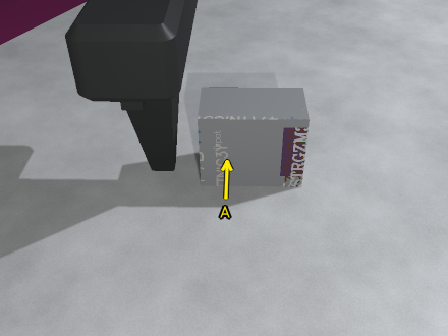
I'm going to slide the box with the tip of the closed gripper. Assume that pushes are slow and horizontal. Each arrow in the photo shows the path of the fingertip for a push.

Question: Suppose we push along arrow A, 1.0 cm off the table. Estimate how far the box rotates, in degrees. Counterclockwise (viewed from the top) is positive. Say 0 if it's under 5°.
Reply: -28
